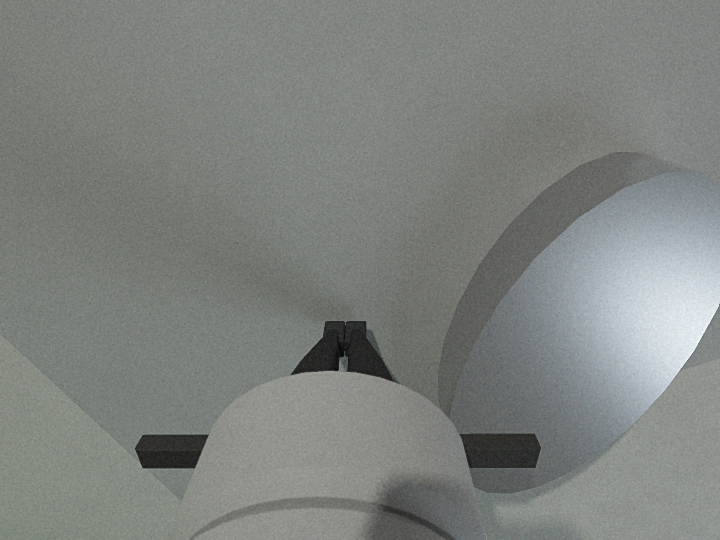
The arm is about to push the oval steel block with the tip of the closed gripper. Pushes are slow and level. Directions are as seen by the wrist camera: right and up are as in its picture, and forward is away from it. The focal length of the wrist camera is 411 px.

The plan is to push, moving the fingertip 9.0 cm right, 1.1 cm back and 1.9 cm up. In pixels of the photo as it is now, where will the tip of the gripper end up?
[557, 287]

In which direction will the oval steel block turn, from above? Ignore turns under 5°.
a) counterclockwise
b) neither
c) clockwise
c

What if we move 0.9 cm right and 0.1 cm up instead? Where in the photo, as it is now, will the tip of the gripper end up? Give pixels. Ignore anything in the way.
[364, 326]

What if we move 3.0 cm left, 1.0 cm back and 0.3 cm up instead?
[274, 325]
